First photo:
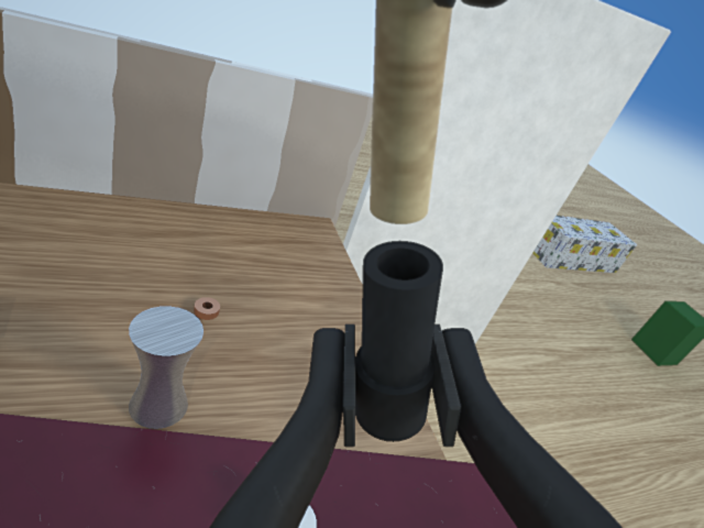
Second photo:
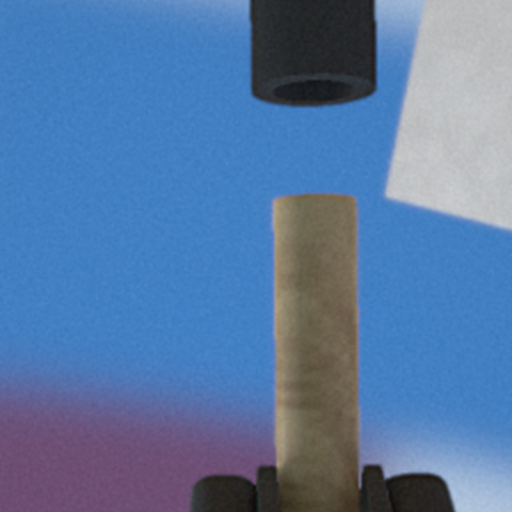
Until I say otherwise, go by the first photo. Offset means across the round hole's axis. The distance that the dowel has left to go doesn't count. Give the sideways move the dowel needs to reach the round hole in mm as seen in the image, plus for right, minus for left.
+1.6 mm

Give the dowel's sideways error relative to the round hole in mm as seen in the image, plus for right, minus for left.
-1.6 mm

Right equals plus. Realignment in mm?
1.6 mm

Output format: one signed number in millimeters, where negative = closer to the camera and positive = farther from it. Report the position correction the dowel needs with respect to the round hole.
2.8
